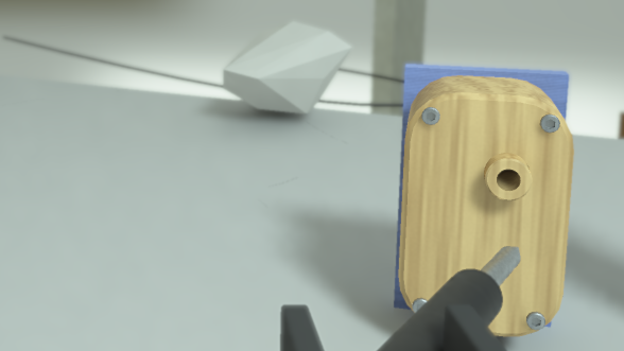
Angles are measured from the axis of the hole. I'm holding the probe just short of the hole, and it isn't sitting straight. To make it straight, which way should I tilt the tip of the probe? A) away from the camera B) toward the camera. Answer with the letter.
B
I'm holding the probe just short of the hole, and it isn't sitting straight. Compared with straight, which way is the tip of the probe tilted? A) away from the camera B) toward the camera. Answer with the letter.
A
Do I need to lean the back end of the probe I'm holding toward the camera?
No.
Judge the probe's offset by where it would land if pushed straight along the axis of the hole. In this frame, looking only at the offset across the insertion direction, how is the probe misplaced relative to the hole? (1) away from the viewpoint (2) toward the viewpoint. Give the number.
2
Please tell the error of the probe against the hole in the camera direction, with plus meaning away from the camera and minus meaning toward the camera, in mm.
-1.7 mm
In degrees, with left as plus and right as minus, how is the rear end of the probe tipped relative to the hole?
+16.3°
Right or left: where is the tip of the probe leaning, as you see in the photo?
right
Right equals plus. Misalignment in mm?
-1.7 mm
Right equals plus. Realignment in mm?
1.7 mm
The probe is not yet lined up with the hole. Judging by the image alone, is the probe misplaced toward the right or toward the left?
Toward the left
